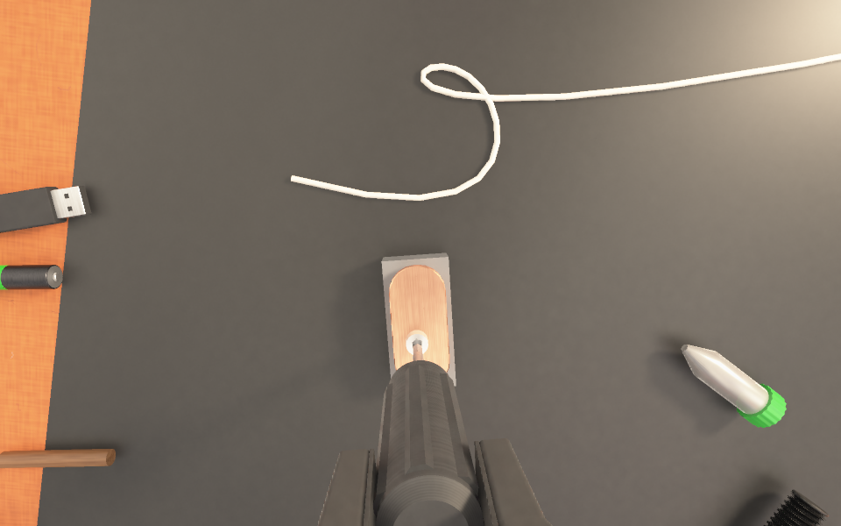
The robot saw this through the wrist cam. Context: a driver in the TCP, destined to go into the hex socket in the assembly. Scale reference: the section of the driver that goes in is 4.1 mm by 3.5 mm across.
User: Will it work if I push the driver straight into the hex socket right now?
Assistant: Yes. It's lined up and straight, so push it straight in.
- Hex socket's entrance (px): (417, 344)
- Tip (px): (417, 348)
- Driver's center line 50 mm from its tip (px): (421, 401)
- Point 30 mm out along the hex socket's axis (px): (418, 371)
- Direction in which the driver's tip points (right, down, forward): [-0.03, -0.15, 0.99]
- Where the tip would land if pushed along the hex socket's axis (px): (417, 344)
